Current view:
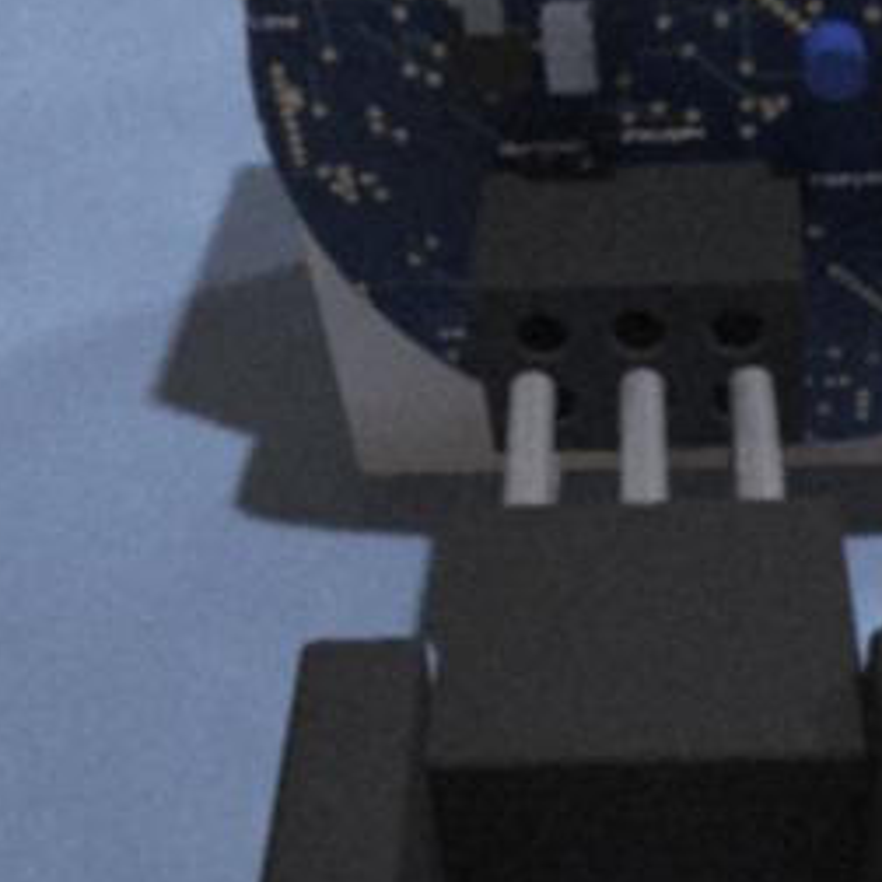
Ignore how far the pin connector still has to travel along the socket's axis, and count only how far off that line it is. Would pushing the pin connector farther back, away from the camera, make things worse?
No

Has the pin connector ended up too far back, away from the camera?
No

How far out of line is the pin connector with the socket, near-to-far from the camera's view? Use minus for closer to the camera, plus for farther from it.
-6 mm

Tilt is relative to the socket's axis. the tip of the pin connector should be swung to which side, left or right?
right

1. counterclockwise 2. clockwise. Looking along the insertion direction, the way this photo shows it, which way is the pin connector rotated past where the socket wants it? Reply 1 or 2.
2
